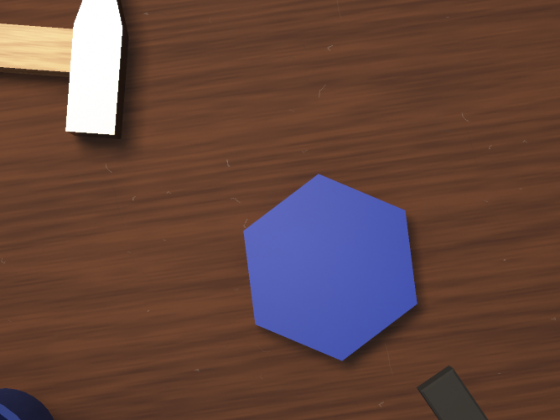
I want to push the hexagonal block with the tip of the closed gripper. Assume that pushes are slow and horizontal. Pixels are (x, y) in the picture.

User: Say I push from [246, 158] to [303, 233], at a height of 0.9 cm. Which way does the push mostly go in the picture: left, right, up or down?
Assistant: down

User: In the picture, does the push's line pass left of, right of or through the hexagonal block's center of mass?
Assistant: Through it

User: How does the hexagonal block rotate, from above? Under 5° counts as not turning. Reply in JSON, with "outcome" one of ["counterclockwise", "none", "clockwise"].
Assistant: {"outcome": "none"}
